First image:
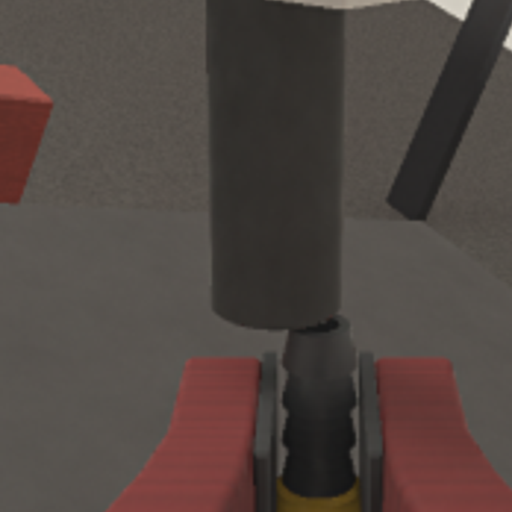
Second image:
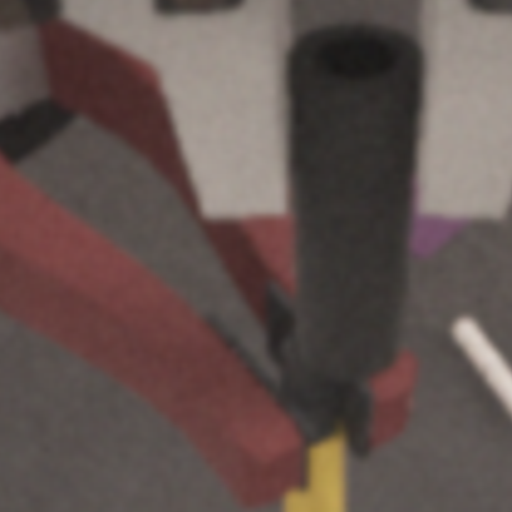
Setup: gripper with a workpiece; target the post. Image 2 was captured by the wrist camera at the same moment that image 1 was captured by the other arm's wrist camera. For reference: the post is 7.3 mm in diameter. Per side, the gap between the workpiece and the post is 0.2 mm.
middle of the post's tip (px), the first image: (320, 324)
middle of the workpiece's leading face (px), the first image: (276, 304)
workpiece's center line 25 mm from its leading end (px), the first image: (276, 48)
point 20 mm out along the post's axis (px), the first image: (322, 119)
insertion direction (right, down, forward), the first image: [-0.01, 0.95, 0.30]
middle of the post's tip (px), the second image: (306, 347)
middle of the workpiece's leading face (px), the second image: (350, 344)
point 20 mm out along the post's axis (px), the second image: (301, 230)
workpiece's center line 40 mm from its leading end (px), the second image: (355, 87)
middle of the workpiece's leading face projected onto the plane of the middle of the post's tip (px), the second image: (350, 347)
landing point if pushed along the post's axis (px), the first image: (276, 310)
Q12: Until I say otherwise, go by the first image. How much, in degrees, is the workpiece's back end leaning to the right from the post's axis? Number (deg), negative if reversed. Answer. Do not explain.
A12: 0
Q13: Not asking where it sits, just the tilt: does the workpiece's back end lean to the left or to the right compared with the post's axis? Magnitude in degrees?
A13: 0°
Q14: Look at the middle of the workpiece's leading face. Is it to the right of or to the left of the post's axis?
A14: left
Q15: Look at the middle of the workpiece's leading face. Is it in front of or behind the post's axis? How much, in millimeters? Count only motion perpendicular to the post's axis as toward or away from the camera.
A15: behind, 3.1 mm
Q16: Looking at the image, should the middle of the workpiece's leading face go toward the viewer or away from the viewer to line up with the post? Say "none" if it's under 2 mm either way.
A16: toward
